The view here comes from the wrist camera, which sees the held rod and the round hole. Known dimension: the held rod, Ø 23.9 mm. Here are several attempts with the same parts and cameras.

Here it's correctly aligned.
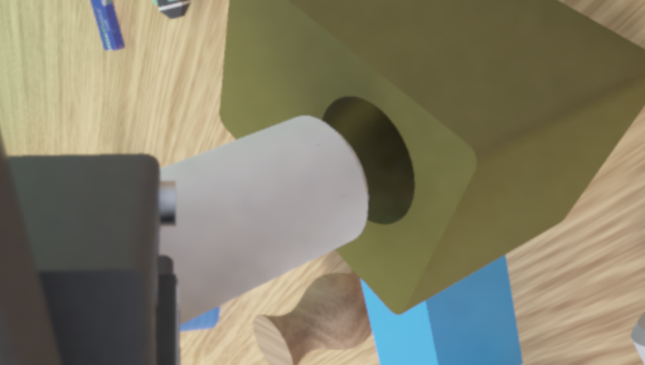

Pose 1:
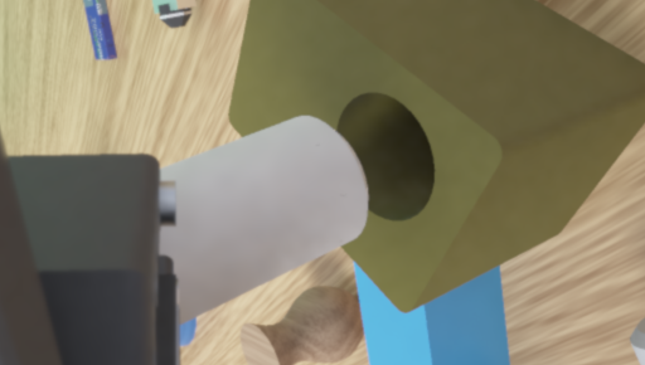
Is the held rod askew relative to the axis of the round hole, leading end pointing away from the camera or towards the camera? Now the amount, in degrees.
Towards, 4°
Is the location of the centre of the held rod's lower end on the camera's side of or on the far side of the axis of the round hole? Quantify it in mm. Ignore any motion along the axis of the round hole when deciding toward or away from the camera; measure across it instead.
Far side, 0.1 mm

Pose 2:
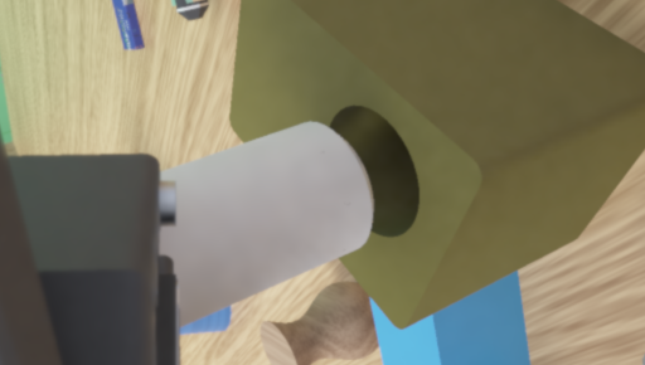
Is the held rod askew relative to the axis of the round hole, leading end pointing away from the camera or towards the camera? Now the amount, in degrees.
0°
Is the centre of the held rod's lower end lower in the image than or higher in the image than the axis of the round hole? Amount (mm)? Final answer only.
Higher, 0.3 mm
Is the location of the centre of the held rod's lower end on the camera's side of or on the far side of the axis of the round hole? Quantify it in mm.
Far side, 0.1 mm

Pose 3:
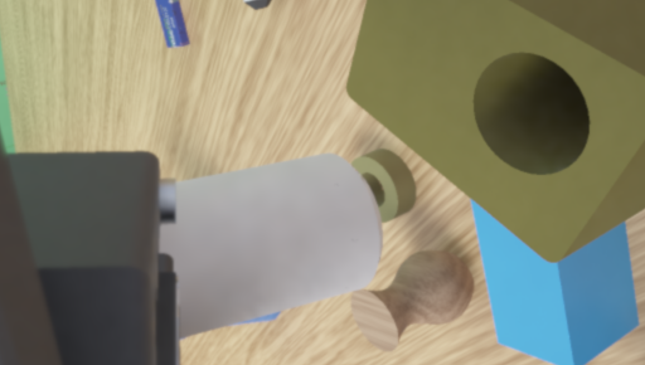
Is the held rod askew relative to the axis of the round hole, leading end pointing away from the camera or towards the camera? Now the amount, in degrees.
Towards, 3°
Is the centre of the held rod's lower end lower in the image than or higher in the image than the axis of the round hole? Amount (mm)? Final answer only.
Lower, 3.5 mm
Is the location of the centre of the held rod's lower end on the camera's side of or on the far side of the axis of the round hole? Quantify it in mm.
Far side, 4.1 mm

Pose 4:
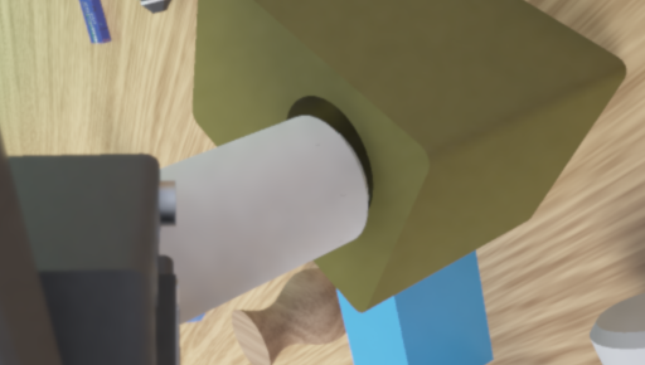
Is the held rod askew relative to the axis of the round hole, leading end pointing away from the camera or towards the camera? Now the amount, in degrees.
0°
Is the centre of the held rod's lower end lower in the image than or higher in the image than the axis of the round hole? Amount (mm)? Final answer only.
Lower, 2.8 mm
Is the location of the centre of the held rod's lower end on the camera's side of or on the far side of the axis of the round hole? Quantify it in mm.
Camera's side, 2.7 mm
